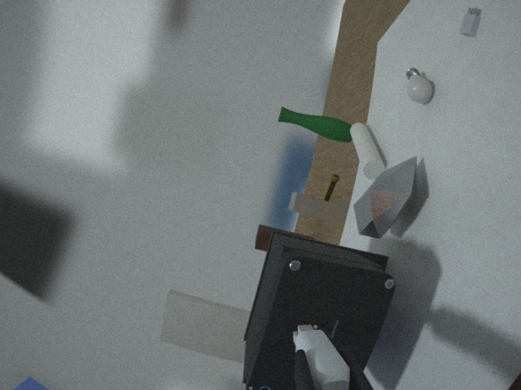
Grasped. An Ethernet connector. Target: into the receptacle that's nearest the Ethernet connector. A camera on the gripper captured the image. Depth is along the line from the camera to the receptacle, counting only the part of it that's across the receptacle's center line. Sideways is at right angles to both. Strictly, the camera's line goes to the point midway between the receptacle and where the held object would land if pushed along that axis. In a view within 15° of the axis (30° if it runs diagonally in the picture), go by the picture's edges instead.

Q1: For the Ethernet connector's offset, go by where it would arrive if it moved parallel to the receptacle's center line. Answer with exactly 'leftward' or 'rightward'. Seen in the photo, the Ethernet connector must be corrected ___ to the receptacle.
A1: rightward
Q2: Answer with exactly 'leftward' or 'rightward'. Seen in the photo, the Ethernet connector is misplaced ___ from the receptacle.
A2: leftward
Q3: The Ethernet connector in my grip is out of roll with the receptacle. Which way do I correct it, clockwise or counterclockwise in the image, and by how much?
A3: Clockwise, by 14°.
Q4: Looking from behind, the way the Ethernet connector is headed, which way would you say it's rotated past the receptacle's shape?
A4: Counterclockwise.
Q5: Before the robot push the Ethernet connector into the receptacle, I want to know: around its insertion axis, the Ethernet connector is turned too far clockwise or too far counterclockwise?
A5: Too far counterclockwise
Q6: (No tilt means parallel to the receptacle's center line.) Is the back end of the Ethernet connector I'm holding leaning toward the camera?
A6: Yes.
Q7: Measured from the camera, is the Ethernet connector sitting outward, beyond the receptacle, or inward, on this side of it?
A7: Inward
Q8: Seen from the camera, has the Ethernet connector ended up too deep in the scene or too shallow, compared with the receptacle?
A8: Too shallow
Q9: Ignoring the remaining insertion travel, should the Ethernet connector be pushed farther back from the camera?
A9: Yes.
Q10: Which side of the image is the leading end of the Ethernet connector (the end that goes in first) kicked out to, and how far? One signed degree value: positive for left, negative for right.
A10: 3°
